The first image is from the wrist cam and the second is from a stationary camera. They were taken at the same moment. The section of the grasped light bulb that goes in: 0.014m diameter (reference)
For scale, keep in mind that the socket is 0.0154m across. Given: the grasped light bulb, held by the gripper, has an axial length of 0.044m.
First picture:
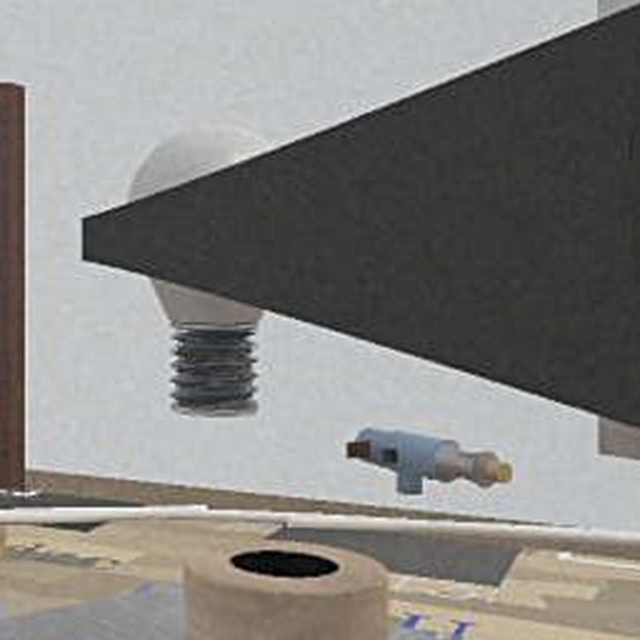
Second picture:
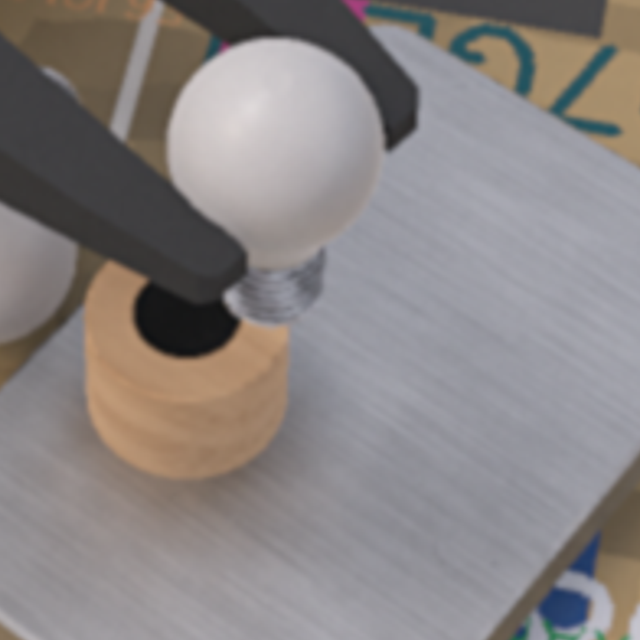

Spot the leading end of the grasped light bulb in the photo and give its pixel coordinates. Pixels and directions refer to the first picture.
[213, 411]
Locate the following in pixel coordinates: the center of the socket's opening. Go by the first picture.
[283, 563]
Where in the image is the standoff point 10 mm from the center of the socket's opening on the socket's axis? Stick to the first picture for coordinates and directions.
[283, 493]
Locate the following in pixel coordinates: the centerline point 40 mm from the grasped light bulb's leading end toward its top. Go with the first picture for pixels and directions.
[213, 151]
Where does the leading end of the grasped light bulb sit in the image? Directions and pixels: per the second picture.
[271, 286]
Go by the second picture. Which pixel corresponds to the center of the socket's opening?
[187, 312]
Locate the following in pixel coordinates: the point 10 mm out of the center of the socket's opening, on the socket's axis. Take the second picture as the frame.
[186, 271]
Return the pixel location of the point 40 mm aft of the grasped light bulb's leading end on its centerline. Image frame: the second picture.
[276, 100]
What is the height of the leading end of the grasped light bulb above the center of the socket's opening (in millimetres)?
20 mm
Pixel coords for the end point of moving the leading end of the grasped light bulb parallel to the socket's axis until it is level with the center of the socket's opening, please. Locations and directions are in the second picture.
[269, 371]
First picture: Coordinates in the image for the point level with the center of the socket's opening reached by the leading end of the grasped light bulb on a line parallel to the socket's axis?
[213, 542]
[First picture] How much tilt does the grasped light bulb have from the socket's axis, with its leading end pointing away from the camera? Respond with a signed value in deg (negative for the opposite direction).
0
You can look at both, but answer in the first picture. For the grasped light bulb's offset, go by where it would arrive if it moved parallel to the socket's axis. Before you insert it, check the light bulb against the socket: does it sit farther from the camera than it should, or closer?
Farther
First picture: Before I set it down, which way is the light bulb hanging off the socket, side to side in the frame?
Left
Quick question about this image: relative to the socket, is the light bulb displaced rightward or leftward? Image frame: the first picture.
It's displaced leftward.
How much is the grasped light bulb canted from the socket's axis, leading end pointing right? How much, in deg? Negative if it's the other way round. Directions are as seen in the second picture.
0
